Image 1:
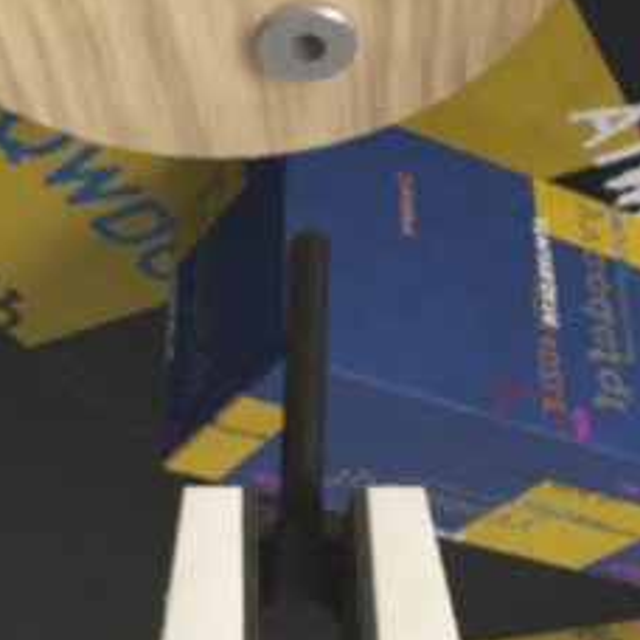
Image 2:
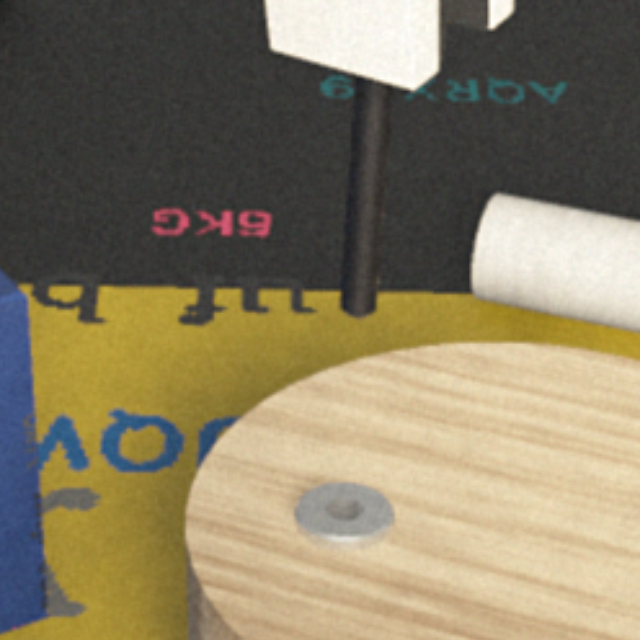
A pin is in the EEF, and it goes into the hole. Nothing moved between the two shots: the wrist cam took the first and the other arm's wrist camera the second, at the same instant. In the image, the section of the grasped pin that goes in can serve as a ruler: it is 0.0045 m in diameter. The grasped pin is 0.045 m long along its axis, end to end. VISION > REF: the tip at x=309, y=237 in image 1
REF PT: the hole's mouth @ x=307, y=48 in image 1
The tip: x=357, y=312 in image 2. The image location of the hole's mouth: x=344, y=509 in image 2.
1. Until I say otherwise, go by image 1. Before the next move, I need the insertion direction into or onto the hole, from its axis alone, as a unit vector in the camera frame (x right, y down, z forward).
[0.03, -0.87, 0.48]
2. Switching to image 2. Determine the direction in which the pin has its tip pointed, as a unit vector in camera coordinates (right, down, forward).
[-0.10, 0.79, 0.61]
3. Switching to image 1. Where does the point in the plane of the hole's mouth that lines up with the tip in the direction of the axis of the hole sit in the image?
x=308, y=42
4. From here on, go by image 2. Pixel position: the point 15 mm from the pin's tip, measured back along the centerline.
x=365, y=198
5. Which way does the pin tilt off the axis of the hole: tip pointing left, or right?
left
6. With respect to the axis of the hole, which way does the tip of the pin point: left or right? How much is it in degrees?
left, 2 degrees
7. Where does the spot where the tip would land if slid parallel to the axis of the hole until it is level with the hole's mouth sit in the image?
x=351, y=511
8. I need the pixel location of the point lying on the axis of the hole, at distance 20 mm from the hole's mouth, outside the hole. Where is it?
x=348, y=375
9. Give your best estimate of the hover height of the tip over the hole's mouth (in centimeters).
2.92 cm
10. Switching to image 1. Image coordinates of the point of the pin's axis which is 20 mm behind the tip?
x=304, y=392
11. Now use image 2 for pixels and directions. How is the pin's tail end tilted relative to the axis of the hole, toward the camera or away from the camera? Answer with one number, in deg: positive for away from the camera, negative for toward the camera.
1
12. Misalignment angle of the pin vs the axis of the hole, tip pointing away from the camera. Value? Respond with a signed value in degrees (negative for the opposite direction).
-1
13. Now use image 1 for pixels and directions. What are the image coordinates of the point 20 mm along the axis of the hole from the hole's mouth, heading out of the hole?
x=308, y=178
